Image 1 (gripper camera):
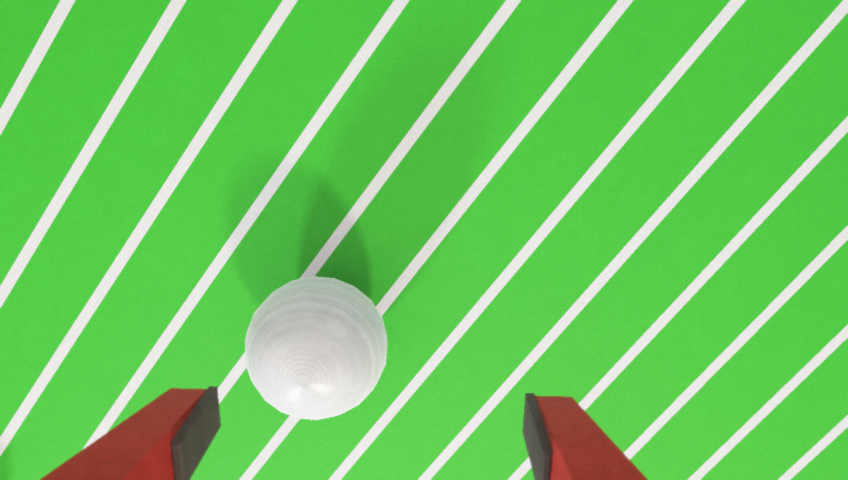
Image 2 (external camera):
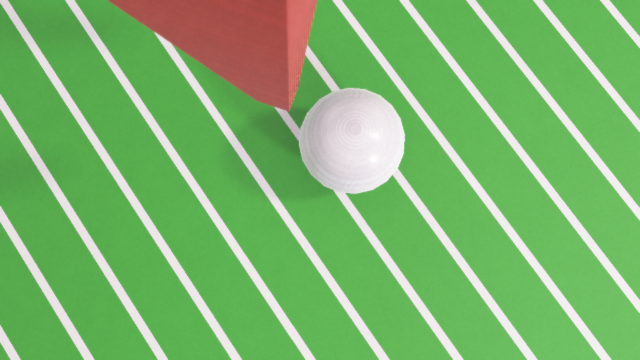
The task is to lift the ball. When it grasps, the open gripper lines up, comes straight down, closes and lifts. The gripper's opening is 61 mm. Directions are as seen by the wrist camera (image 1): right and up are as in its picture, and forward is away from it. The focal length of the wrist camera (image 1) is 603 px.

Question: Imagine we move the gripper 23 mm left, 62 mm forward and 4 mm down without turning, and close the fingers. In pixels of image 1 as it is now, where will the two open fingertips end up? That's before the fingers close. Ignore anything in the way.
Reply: (212, 363) and (413, 367)

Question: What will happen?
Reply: It slips out of the fingers as they lift.
